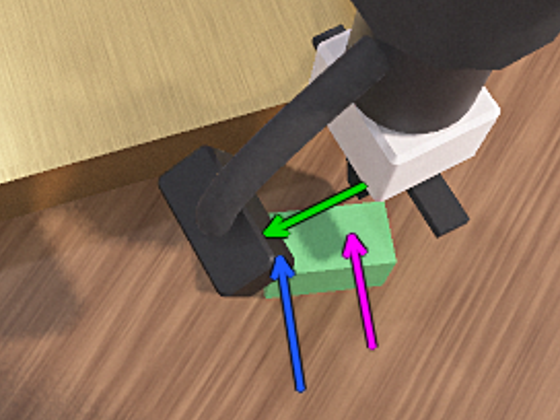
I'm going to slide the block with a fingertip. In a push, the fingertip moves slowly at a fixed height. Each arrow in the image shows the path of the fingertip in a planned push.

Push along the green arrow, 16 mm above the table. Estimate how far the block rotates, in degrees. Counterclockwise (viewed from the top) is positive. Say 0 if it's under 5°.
15

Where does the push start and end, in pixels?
From [363, 186] to [267, 233]
